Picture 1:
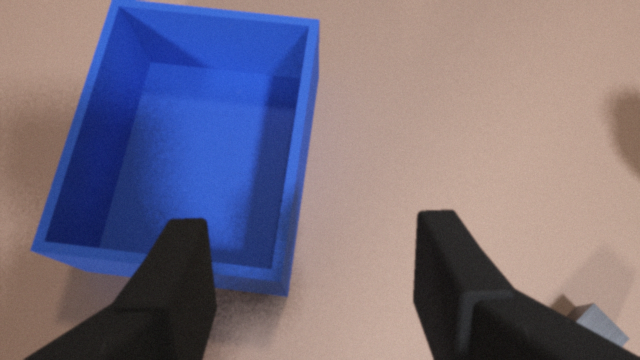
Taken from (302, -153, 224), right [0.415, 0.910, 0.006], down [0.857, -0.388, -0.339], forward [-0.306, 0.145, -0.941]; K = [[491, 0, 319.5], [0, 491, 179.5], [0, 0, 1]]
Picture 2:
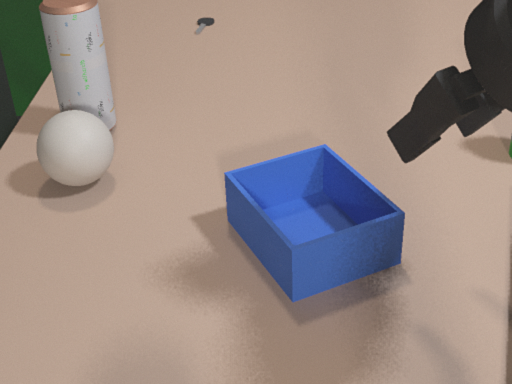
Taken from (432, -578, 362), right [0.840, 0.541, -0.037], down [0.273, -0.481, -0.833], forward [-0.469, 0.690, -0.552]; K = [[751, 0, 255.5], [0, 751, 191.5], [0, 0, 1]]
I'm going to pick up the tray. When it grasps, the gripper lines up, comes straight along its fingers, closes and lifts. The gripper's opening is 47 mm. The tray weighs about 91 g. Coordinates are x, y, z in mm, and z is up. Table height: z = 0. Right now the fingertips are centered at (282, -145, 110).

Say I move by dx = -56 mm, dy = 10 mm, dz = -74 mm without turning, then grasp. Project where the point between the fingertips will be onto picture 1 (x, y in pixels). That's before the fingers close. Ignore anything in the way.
(280, 161)

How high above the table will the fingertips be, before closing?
36 mm

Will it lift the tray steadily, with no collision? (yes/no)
yes

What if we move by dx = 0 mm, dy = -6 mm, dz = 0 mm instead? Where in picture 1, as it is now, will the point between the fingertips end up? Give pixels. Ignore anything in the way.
(291, 272)

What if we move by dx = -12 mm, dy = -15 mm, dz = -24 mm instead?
(248, 259)

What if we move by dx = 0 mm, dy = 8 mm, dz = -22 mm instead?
(340, 264)

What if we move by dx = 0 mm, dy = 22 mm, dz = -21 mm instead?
(387, 242)

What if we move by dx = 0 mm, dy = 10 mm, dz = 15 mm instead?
(359, 228)

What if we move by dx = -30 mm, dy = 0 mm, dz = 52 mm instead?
(232, 25)

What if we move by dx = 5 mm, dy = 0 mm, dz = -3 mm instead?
(323, 281)

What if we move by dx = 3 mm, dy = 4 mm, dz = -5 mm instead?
(335, 269)
